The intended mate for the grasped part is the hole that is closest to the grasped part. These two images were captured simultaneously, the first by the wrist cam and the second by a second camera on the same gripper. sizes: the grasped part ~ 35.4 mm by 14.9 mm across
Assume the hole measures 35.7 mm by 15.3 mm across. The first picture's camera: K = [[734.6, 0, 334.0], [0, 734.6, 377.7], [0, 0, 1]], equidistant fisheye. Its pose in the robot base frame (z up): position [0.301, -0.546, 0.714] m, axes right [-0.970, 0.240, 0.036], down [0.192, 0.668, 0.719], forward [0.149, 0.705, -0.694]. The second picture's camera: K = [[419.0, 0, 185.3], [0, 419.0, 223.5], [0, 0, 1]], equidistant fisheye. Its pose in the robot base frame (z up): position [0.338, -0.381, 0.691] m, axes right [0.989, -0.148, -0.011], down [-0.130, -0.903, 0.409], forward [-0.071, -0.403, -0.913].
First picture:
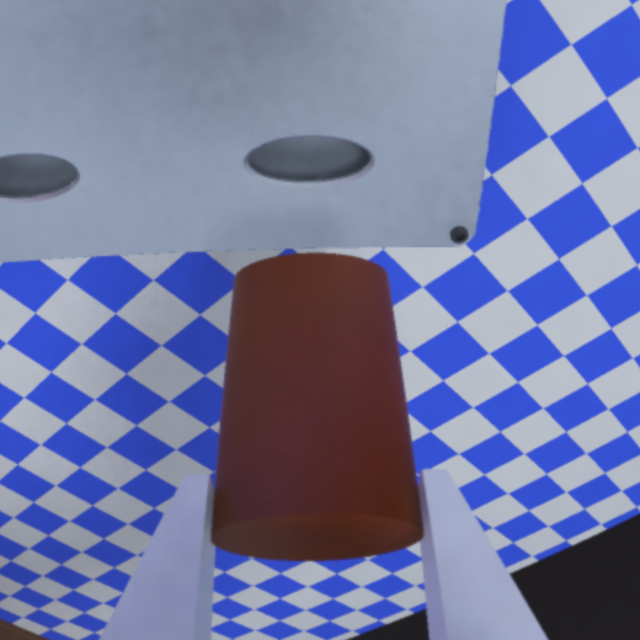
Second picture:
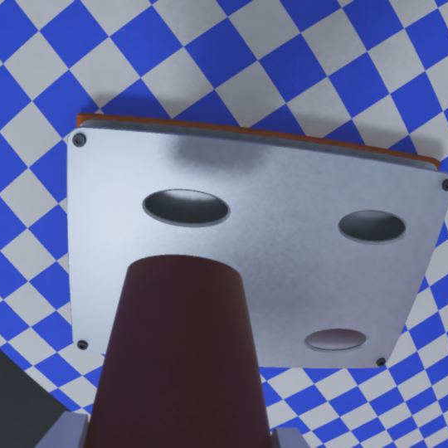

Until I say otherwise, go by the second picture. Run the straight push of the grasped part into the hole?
Yes. It's lined up and straight, so slide it straight in.
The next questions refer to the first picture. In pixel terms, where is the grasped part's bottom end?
(311,279)
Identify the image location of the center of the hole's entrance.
(309,161)
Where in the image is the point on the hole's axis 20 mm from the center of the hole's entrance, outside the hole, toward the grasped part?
(309,198)
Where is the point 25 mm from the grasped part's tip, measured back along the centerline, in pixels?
(312,355)
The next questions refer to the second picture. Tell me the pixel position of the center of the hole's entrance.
(186,208)
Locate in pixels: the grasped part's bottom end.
(184,276)
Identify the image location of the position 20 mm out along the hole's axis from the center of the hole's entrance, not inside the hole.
(186,228)
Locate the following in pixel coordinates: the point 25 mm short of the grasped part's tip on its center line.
(183,327)
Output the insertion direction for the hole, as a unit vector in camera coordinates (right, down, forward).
[0.01, -0.41, 0.91]
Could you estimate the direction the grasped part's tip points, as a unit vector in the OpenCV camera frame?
[0.01, -0.41, 0.91]
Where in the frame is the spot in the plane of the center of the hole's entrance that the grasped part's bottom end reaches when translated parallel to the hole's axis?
(186,208)
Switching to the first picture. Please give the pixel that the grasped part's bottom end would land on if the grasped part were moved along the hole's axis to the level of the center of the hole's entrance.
(309,161)
